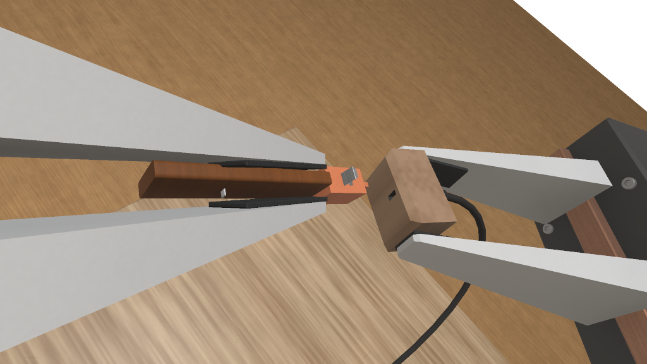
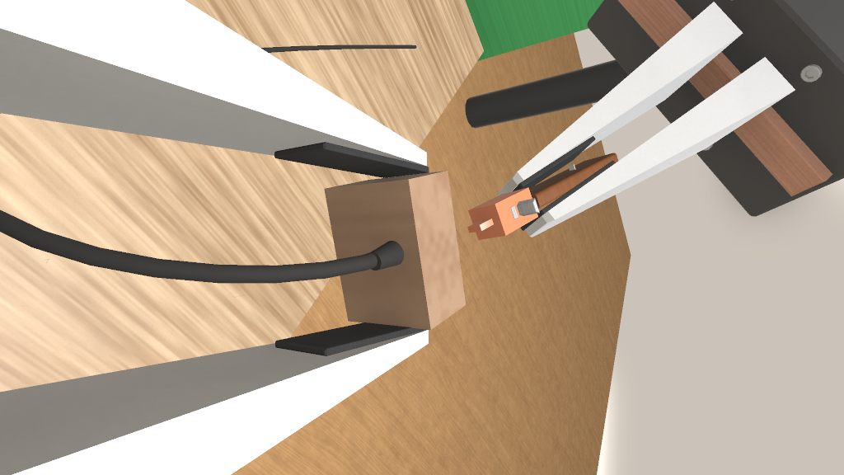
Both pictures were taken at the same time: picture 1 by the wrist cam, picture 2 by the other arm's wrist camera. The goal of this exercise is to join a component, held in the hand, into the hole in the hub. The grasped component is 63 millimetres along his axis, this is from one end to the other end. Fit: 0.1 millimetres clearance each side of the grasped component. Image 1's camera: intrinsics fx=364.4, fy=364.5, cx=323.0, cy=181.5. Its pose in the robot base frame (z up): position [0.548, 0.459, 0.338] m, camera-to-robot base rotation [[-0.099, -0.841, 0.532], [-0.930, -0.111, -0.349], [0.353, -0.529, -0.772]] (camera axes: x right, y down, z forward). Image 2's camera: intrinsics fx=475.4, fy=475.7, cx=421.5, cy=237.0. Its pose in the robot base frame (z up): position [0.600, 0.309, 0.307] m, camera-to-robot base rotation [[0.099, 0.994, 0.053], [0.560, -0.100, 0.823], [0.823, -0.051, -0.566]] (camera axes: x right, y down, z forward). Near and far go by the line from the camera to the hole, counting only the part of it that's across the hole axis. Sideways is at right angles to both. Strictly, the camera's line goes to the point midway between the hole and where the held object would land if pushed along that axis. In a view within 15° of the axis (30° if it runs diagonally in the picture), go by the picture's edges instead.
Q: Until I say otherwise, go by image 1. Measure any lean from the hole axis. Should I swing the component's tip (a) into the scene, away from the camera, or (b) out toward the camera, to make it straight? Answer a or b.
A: b
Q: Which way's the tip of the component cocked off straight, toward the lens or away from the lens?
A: Away
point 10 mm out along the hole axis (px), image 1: (365, 195)
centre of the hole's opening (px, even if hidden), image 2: (437, 234)
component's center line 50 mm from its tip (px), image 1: (207, 182)
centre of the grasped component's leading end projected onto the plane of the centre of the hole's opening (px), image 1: (394, 187)
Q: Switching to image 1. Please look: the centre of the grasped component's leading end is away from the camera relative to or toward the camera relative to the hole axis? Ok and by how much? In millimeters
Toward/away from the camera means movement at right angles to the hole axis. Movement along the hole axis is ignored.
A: toward, 2 mm
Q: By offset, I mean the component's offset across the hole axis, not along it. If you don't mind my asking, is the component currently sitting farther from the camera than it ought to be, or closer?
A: closer
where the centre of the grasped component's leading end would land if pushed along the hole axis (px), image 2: (449, 240)
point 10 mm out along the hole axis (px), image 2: (459, 224)
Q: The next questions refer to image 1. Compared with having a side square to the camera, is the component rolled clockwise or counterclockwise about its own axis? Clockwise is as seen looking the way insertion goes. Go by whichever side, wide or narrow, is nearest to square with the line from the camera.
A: counterclockwise
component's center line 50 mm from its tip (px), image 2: (580, 173)
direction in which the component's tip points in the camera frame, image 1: [0.76, 0.03, 0.64]
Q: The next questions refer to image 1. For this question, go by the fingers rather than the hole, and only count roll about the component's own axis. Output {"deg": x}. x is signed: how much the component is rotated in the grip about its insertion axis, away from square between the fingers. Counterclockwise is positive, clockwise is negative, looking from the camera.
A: {"deg": 22.4}
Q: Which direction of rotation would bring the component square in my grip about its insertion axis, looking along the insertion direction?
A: Clockwise
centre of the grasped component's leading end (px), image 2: (474, 229)
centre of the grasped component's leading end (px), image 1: (363, 187)
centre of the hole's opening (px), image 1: (391, 195)
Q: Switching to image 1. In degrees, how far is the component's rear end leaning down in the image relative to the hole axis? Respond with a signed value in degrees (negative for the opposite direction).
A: -1.0
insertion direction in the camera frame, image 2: [-0.55, 0.23, -0.81]
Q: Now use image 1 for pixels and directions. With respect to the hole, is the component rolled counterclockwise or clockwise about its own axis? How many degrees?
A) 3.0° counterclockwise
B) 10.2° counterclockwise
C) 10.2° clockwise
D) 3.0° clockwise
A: C
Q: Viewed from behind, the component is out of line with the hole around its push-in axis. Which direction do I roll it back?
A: Counterclockwise
